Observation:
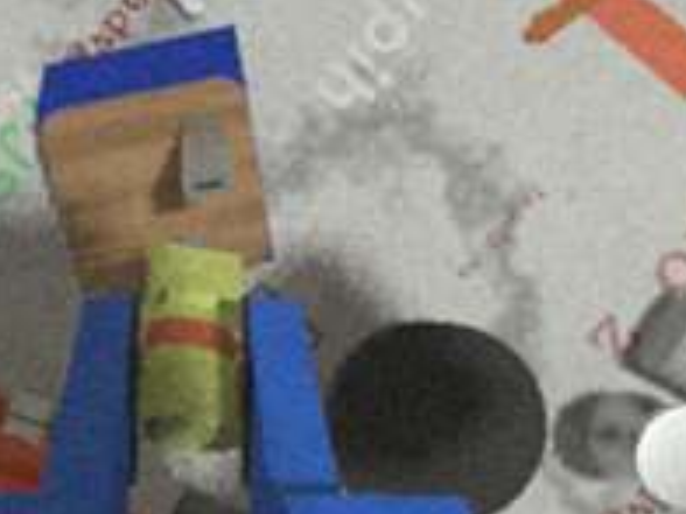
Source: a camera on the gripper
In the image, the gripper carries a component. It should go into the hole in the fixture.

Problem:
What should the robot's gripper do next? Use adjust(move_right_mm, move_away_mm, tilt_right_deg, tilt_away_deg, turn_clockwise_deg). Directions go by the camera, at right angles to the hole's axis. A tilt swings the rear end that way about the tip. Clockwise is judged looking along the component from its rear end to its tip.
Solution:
adjust(3.1, -4.8, 0, -1, -21)
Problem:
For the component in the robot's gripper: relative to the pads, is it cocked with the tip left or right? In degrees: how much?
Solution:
0°
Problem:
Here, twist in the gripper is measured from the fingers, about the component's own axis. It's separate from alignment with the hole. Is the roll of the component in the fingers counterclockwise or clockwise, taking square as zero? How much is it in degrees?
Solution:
Can't tell exactly from this view: probably between 30° clockwise and 3° counterclockwise. I'd look again from closer, or from another side.
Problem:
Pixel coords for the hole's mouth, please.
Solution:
(207,185)
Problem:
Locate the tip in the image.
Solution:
(192,239)
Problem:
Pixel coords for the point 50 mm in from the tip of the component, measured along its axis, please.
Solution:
(190,370)
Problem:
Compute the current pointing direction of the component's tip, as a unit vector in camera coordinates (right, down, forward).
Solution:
[0.04, -0.50, 0.86]
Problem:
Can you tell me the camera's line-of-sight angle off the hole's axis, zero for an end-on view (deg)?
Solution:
19°
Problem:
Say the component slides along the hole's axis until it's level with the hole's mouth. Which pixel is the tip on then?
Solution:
(192,208)
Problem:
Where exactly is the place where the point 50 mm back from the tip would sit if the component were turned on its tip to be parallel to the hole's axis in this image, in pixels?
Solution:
(192,367)
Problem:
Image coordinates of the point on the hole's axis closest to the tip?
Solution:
(208,215)
